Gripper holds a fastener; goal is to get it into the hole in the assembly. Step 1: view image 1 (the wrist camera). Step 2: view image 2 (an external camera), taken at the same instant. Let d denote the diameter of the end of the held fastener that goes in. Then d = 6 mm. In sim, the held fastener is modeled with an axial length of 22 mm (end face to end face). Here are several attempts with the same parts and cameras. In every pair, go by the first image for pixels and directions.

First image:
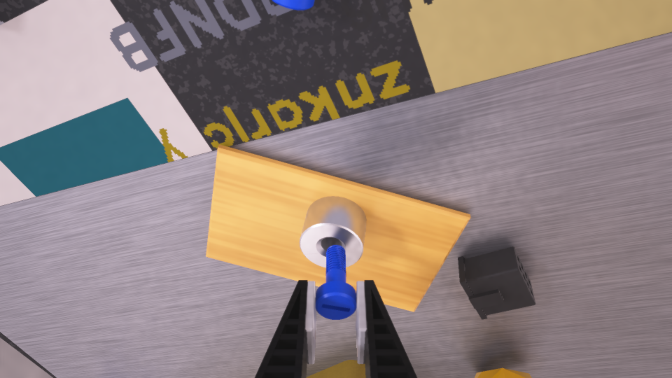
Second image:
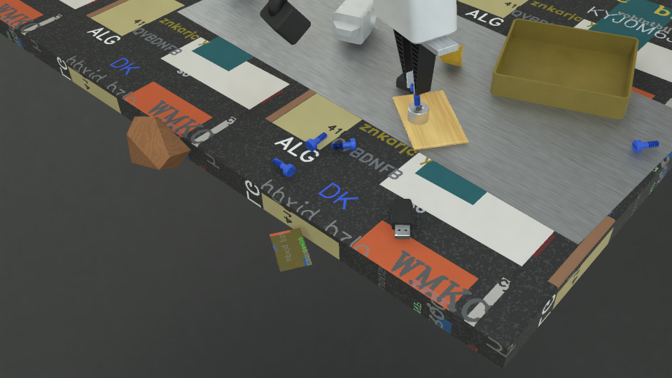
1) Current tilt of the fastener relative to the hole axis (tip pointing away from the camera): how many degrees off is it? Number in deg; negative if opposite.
+3

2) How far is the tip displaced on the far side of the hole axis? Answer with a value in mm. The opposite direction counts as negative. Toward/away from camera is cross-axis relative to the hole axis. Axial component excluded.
-1
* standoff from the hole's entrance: 2 mm

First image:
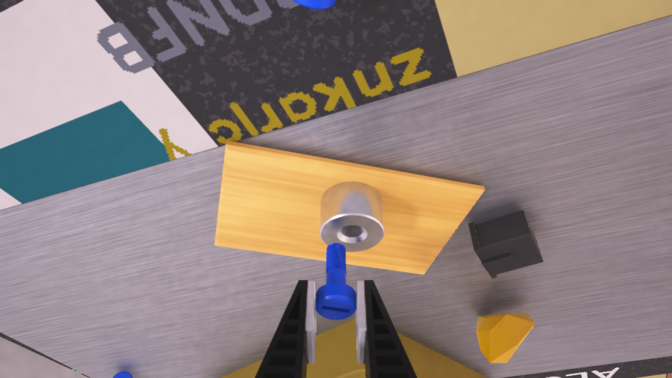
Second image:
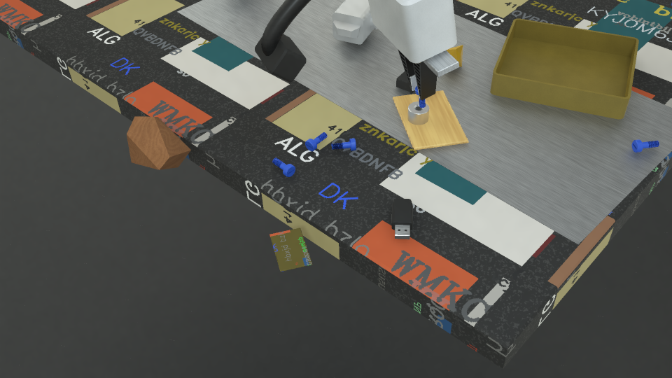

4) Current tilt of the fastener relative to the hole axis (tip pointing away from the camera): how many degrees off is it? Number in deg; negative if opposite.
+7

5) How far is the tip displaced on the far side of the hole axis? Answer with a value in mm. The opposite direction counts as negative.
+1
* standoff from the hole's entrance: 5 mm

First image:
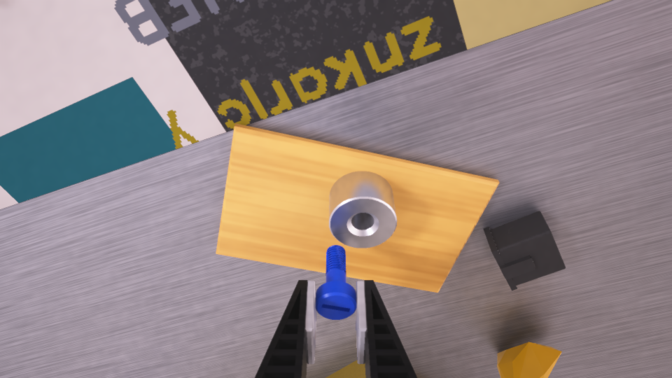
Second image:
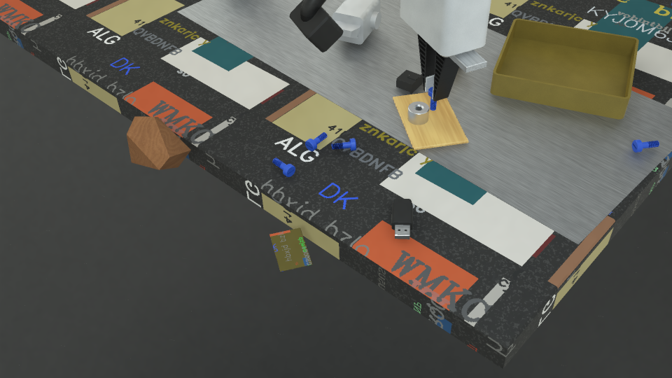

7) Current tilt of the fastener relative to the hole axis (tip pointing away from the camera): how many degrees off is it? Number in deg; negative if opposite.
0

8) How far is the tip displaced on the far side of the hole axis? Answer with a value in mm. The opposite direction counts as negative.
+11
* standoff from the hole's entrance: 0 mm
